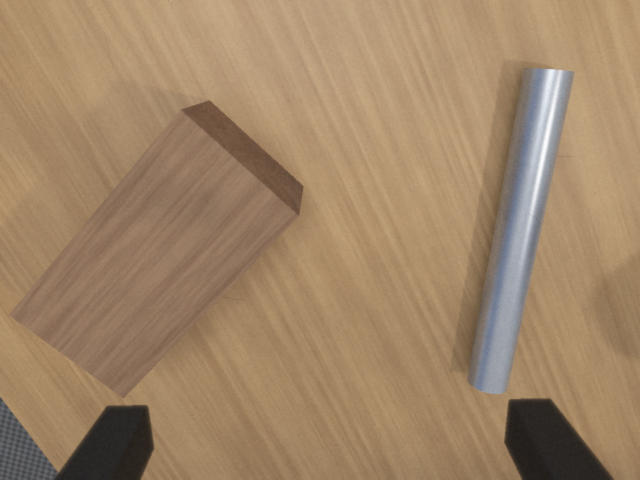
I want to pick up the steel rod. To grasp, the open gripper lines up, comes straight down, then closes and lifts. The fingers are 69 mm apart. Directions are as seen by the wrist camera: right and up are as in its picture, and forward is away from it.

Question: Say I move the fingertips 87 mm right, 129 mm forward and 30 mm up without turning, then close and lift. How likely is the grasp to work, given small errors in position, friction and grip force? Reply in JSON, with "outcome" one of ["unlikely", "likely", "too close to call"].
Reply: {"outcome": "unlikely"}
